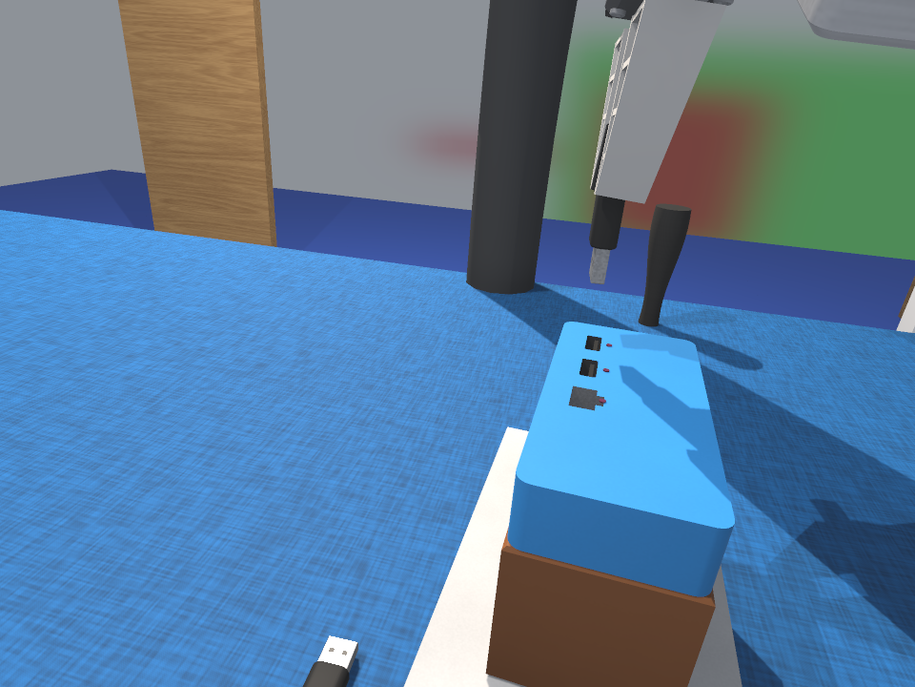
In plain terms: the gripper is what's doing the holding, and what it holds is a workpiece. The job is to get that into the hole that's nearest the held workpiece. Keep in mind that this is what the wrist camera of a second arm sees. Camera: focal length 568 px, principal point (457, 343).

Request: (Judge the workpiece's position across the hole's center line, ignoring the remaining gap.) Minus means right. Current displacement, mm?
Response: 3 mm
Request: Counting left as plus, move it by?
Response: -3 mm
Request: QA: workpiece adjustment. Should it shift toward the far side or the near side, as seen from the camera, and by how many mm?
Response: Near side, 1 mm
